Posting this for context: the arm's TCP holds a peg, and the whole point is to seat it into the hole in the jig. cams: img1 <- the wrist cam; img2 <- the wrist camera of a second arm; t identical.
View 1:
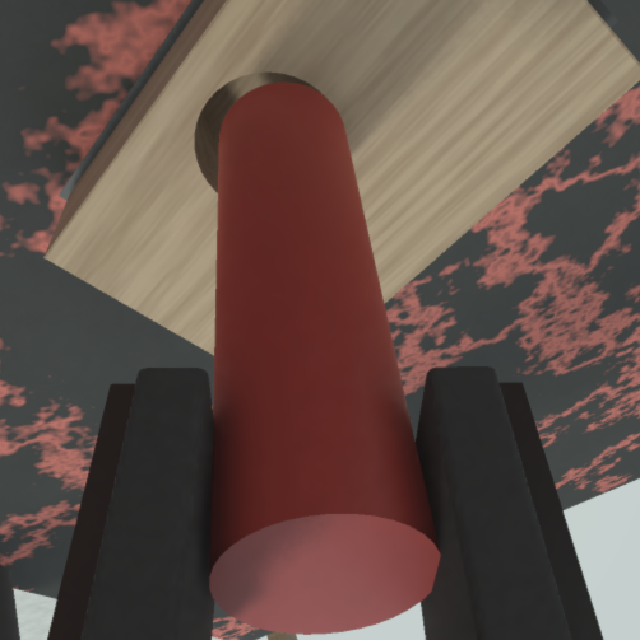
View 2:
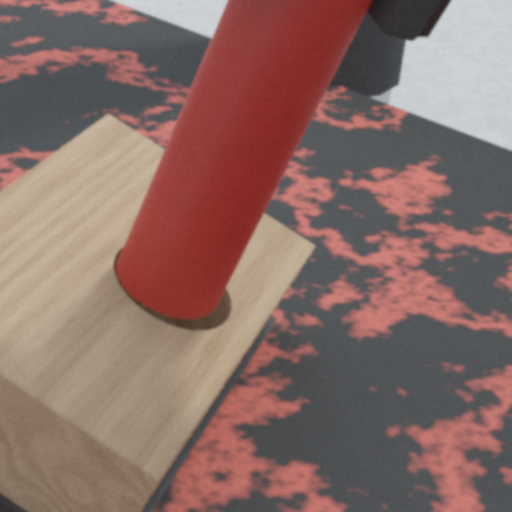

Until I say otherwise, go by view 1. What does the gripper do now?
Tilt the peg's tail end 3° left, pivoting on its tip. Shift the peg 2.2 mm left. Then slide it straight in.
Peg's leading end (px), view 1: (283, 145)
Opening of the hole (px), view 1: (270, 148)
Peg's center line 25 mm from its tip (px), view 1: (291, 229)
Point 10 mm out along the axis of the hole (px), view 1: (268, 177)
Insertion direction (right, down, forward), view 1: [-0.02, -0.71, 0.71]
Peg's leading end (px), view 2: (168, 281)
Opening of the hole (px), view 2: (173, 284)
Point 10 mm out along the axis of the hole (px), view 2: (194, 247)
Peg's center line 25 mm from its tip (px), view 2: (215, 179)
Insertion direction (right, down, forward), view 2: [-0.40, 0.72, 0.57]
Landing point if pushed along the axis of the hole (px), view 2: (165, 287)
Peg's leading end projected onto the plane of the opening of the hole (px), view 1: (283, 141)
